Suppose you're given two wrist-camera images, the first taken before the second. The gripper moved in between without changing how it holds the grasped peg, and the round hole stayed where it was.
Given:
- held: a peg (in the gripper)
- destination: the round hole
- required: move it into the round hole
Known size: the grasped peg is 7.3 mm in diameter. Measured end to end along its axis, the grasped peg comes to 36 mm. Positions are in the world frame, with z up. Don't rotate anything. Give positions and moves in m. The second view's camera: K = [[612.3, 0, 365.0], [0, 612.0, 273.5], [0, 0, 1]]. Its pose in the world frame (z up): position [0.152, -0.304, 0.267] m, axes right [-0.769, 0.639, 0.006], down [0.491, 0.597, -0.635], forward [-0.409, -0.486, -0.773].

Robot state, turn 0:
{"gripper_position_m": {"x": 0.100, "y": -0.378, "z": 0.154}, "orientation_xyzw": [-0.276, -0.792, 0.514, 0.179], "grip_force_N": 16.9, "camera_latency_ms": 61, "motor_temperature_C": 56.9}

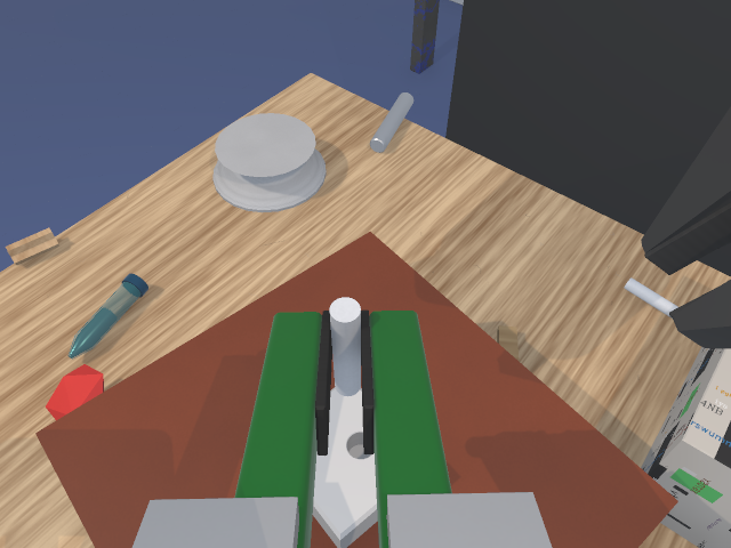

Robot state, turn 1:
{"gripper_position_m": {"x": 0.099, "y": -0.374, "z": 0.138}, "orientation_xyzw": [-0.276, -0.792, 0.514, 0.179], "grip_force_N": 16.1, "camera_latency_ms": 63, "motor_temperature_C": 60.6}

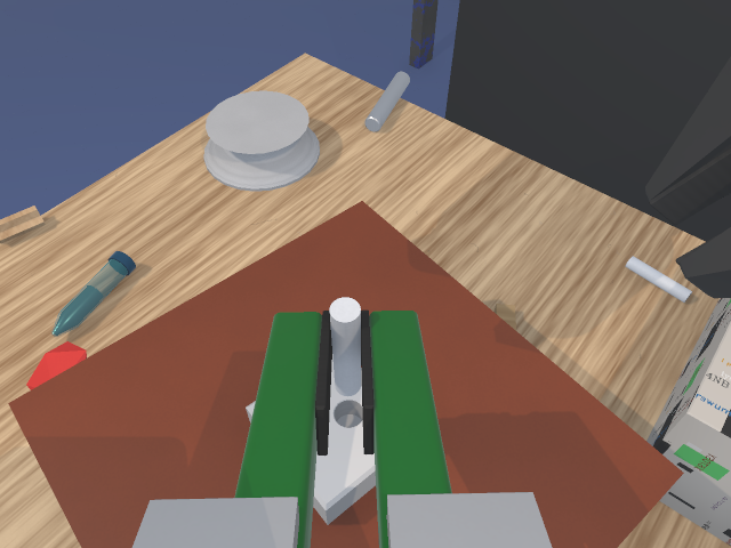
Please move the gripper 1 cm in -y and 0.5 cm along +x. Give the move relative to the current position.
{"x": 0.005, "y": -0.010, "z": 0.000}
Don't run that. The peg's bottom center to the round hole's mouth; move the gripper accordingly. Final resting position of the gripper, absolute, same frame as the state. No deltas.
{"x": 0.099, "y": -0.374, "z": 0.120}
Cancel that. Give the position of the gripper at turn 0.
{"x": 0.100, "y": -0.378, "z": 0.154}
